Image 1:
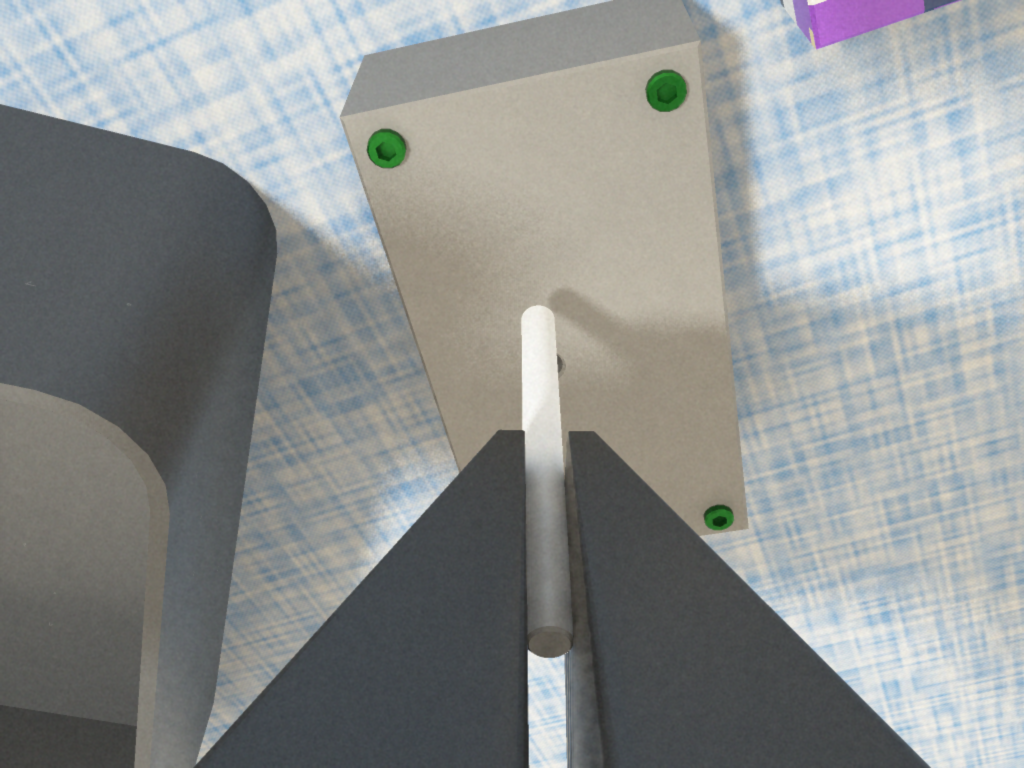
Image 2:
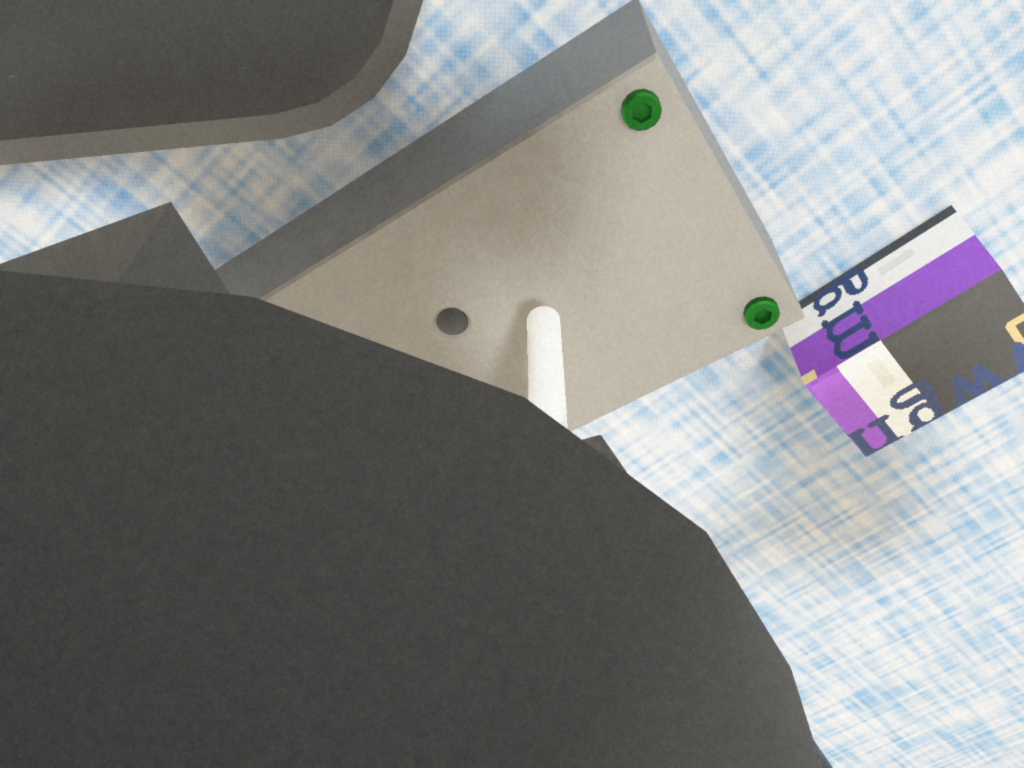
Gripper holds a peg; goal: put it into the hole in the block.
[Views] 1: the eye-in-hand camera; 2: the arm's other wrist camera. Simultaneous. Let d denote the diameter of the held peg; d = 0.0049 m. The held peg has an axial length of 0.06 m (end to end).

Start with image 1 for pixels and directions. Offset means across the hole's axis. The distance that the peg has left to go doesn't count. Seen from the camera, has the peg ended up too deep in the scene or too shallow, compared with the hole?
Too shallow
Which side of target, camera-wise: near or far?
Near.
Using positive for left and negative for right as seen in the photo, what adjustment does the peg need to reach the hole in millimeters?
-1 mm
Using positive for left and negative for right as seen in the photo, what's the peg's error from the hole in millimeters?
+1 mm
